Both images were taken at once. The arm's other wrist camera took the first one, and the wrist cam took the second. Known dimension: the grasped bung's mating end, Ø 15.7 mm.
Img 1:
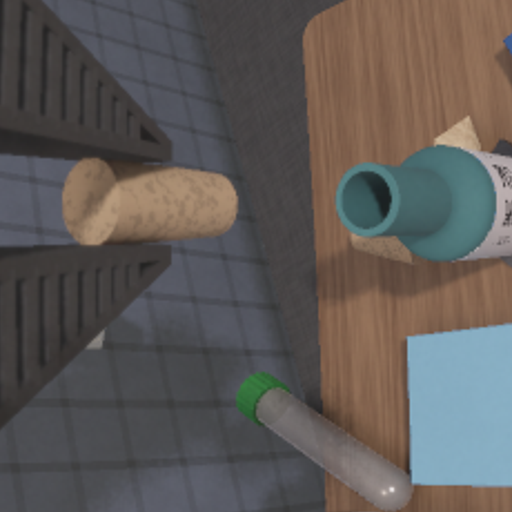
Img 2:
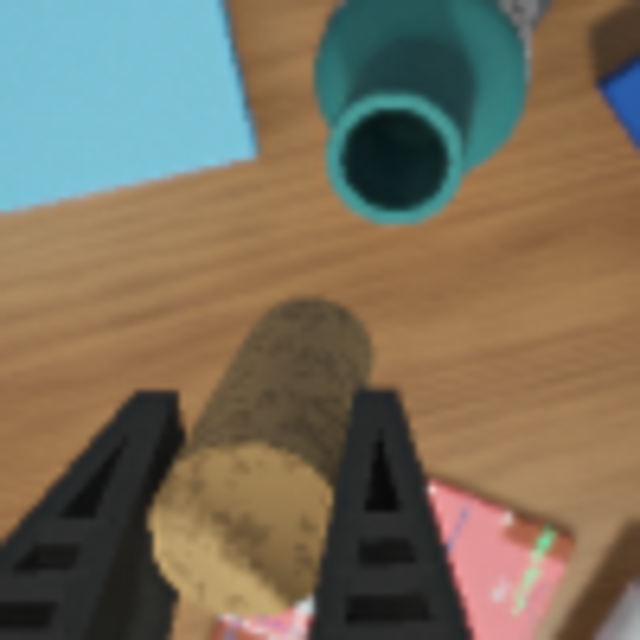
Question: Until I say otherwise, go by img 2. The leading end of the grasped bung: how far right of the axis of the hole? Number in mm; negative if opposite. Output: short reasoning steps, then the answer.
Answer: Tip at [309, 356], hole at [394, 160]
Gap along the axis ≈ 67.5 mm
Pushed straight in, it lands at [377, 165]
Its miss has a component of 14.2 px left
Scale that way ≈ 6.68 px/mm
Offset = 14.2 / 6.68 = 2.1 mm
Answer: -2.1
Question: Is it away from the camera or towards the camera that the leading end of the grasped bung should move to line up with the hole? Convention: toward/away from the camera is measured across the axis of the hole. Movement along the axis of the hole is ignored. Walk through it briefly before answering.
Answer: Img 2: tip at [309, 356], hole at [394, 160]
Img 1: tip at [212, 204], hole at [366, 199]
Let g be the gap along the axis, d the offset away from img 2's camera, and s the offset to the right in img 2
s ≈ -2.1 mm
In img 2 it looks 22.8 mm out along the axis: 0.31 g + 0.95 d + 0.01 s = 22.8
In img 1 it looks 33.1 mm out along the axis: 0.5 g - 0.82 d - 0.26 s = 33.1
Solving: g = 68.1 mm, d = 1.8 mm
Answer: Towards
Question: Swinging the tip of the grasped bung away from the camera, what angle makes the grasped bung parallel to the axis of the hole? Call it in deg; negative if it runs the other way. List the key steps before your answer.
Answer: If it were straight, the grasped bung would be seen about 26° from end-on
It's seen about 26° from end-on
Its back end leans 26 - 26 = 0°
Answer: 0
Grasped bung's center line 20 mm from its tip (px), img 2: [277, 446]
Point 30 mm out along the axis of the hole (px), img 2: [372, 228]
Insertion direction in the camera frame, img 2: [-0.02, -0.24, 0.97]
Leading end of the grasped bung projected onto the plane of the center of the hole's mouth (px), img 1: [368, 209]
